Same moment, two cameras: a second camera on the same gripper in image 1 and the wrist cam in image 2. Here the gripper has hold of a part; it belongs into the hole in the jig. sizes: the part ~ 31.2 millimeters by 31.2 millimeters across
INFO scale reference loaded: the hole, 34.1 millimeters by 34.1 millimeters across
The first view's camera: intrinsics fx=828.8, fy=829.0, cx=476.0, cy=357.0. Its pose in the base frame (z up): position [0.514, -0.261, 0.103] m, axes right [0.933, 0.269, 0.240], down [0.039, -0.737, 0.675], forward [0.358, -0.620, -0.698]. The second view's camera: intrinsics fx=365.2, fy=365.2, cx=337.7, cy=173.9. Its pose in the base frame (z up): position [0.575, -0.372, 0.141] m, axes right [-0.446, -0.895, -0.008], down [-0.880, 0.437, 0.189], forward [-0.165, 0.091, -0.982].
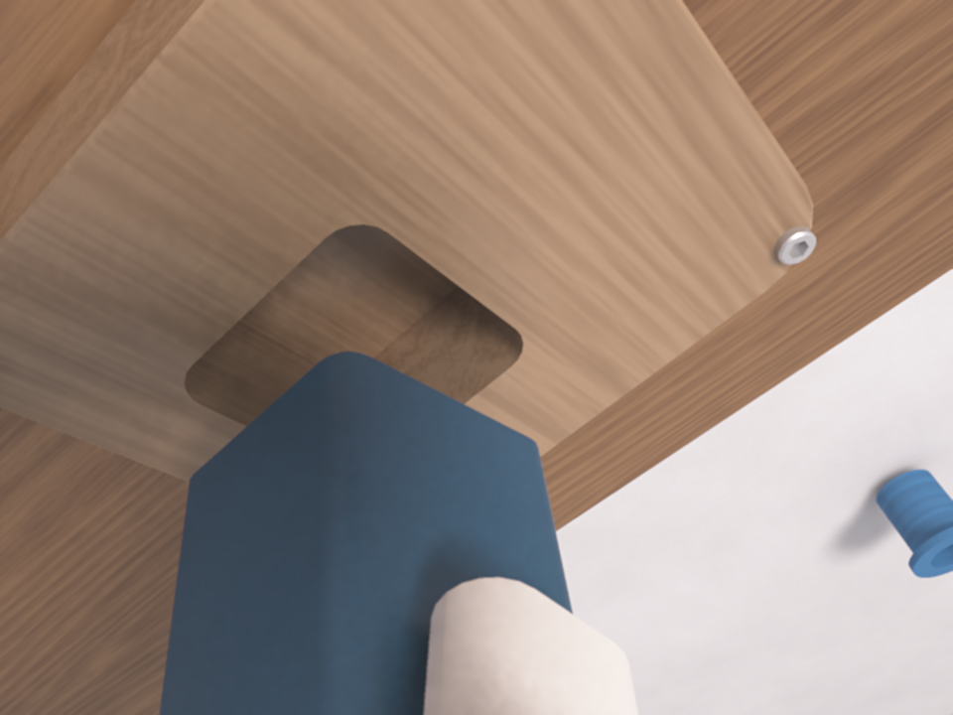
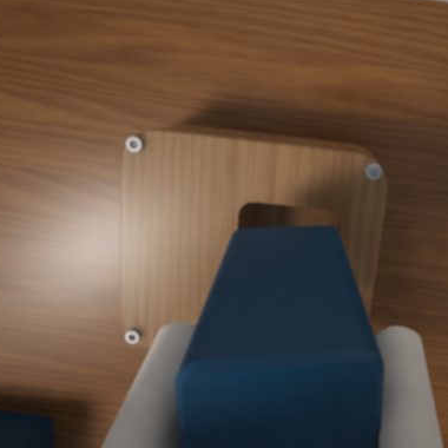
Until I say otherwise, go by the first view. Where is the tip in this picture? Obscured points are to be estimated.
(366, 459)

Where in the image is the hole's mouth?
(361, 366)

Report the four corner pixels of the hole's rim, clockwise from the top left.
(167, 389), (356, 208), (537, 345), (365, 482)

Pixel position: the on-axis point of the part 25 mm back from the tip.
(374, 667)

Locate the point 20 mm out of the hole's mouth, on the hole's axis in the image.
(386, 486)

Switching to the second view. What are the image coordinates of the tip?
(286, 274)

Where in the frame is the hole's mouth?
(286, 254)

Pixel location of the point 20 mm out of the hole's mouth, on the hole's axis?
(276, 282)

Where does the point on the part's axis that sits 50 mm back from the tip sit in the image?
(284, 420)

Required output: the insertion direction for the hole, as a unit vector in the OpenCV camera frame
[0.01, -0.19, 0.98]

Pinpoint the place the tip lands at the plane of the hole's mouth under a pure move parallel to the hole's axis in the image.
(293, 254)

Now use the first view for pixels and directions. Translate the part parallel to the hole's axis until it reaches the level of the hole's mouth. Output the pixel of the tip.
(350, 376)

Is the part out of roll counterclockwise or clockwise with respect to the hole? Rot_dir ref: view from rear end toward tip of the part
Counterclockwise

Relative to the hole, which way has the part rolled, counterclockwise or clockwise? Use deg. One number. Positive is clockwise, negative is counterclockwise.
-6

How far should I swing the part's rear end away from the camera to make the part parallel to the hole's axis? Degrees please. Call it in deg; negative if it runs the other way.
-4

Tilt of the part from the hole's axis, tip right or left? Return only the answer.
Right

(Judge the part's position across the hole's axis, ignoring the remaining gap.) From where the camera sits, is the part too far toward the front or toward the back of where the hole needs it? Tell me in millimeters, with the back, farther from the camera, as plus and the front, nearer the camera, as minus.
+1 mm
